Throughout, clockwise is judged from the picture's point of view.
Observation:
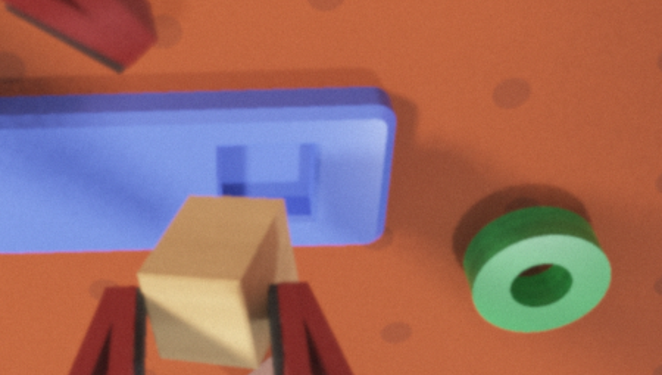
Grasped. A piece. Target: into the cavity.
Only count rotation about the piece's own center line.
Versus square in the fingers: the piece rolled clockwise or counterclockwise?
counterclockwise

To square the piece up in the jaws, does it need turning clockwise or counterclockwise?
clockwise
